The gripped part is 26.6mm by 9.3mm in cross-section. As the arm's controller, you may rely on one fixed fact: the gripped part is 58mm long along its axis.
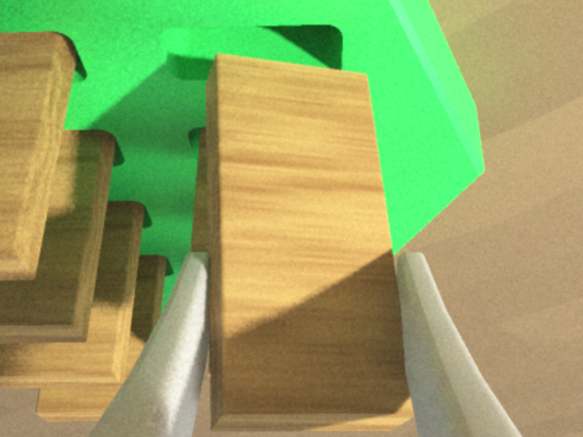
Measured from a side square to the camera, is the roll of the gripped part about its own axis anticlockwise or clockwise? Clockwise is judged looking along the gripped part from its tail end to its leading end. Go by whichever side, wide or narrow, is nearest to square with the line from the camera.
clockwise

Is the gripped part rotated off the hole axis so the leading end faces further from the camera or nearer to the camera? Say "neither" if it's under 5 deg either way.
neither

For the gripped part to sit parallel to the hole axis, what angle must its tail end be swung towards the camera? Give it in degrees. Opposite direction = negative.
0

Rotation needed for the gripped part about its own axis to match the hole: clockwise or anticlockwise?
anticlockwise

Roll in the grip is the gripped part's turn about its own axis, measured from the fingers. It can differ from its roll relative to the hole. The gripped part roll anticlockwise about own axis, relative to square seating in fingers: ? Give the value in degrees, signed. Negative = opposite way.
-17

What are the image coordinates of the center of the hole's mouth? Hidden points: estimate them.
(253, 53)

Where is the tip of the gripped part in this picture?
(286, 80)

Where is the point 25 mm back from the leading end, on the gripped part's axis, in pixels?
(296, 208)

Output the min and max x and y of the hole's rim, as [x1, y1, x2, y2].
[156, 23, 342, 80]

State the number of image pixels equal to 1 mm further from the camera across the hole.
3.7

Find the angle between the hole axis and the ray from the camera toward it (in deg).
50

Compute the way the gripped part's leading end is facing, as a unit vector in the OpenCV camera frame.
[-0.07, -0.86, 0.50]

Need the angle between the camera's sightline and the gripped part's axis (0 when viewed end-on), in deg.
52

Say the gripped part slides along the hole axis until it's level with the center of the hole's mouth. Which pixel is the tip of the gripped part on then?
(287, 52)

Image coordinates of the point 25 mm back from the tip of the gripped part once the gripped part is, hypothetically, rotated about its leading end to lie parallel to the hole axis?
(284, 208)

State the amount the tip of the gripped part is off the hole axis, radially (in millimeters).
6
